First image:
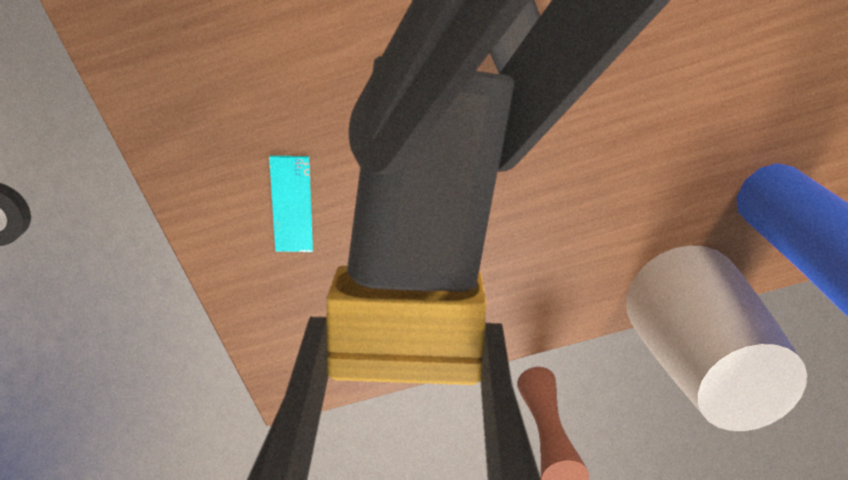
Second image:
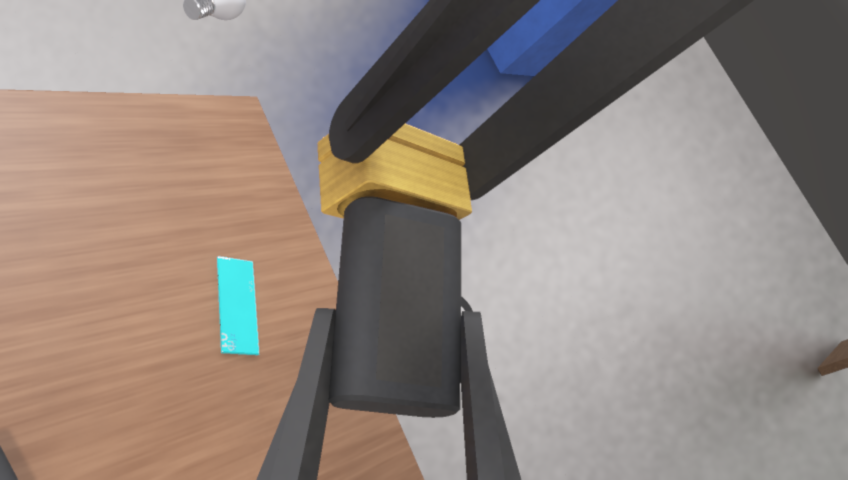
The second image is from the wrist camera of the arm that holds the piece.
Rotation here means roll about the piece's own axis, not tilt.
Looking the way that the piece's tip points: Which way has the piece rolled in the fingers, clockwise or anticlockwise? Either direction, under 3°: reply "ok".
Clockwise

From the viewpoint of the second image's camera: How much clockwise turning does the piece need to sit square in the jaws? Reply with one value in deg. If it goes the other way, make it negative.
-24
